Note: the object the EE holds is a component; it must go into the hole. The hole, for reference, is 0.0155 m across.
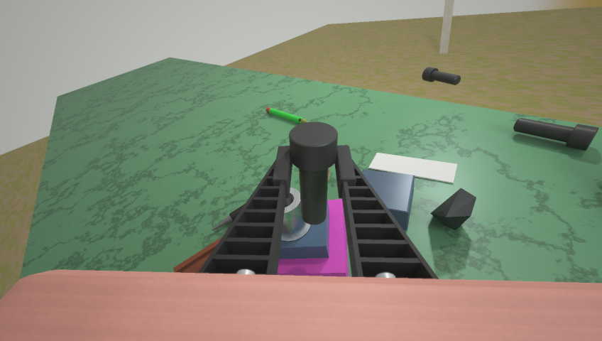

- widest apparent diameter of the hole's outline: 23 px
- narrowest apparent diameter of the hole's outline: 15 px
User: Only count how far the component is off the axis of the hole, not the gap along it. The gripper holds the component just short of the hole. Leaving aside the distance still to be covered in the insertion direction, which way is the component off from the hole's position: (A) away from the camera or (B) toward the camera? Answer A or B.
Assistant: B
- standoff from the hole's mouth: 1.1 mm
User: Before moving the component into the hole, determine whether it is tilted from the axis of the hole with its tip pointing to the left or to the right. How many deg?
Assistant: left, 9.1°
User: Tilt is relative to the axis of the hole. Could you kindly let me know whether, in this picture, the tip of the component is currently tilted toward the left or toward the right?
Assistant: The tip is tilted toward the left.
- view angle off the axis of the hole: 48.2°
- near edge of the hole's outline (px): (284, 207)
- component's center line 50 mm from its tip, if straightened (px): (296, 149)
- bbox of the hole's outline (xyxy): [272, 192, 293, 208]
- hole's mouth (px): (282, 199)
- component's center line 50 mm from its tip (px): (313, 148)
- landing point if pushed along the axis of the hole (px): (314, 218)
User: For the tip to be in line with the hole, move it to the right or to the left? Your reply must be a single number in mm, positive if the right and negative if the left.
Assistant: -15.9
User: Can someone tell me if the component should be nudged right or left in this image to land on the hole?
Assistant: It should be nudged left.
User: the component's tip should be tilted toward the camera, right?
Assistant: yes
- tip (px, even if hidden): (313, 217)
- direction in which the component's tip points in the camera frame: [0.05, 0.79, 0.61]
